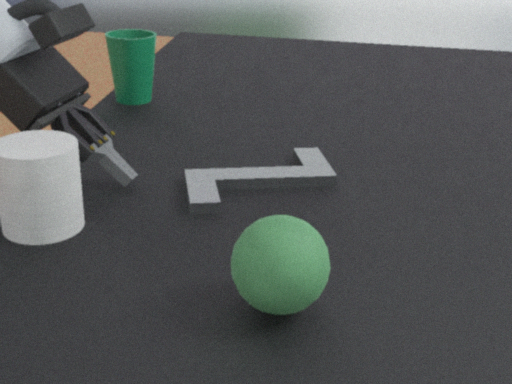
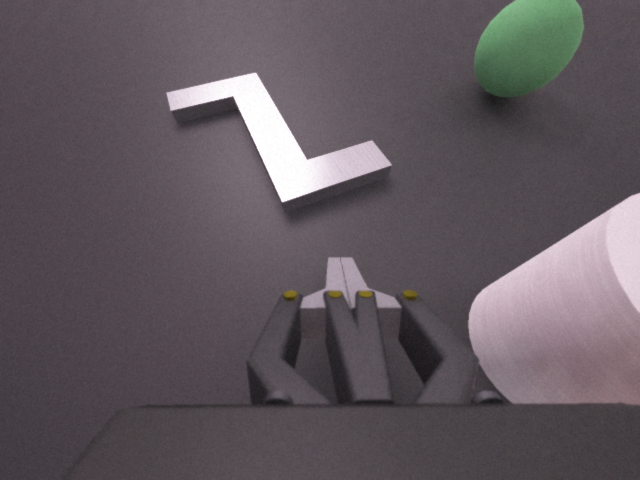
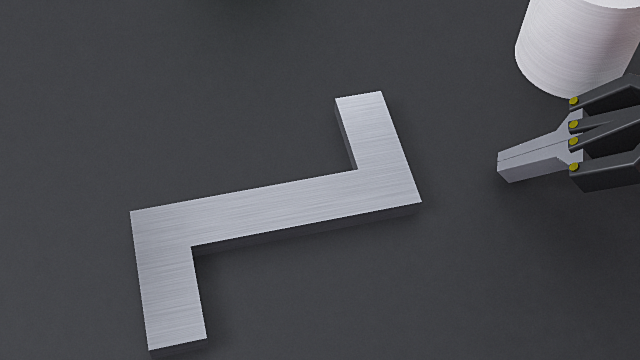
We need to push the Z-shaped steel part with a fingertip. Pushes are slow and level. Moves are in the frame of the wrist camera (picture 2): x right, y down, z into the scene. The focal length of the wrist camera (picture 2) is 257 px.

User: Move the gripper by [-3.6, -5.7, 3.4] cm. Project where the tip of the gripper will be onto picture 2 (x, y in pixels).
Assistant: [280, 173]

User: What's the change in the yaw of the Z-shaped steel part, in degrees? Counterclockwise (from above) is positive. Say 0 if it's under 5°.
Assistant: 0

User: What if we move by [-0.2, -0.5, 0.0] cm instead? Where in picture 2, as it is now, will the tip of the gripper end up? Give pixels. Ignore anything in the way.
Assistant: [337, 258]
